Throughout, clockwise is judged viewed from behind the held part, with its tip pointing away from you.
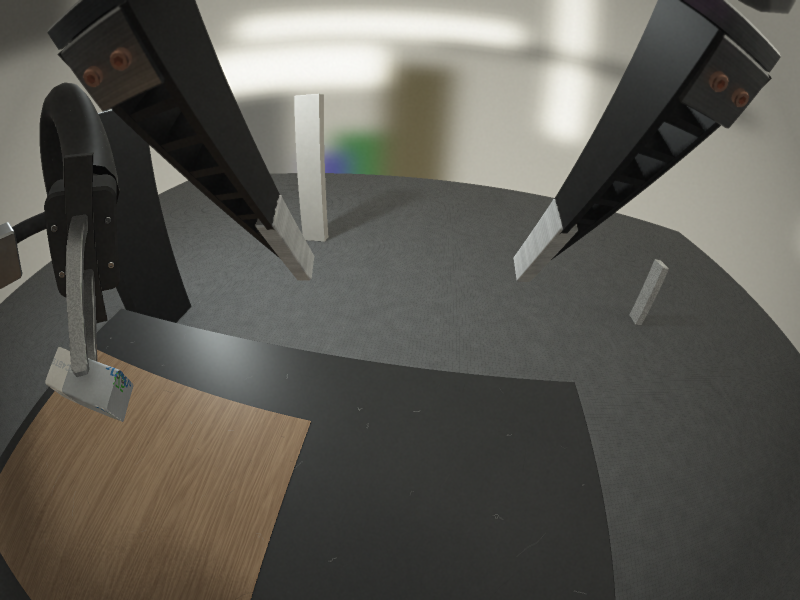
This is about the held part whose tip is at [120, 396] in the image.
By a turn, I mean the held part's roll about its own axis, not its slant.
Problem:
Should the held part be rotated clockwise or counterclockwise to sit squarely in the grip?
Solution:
Counterclockwise
